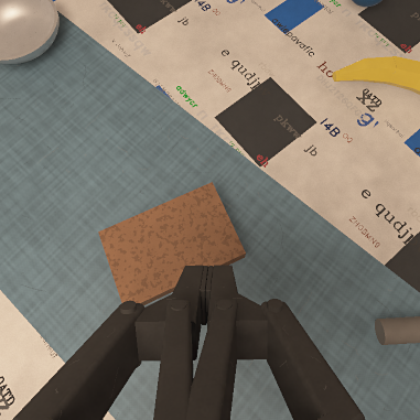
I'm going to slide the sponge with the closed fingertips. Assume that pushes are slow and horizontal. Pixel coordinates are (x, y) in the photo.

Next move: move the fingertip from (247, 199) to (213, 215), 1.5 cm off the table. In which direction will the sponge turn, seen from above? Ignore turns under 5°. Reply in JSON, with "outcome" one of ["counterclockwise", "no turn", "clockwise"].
{"outcome": "no turn"}
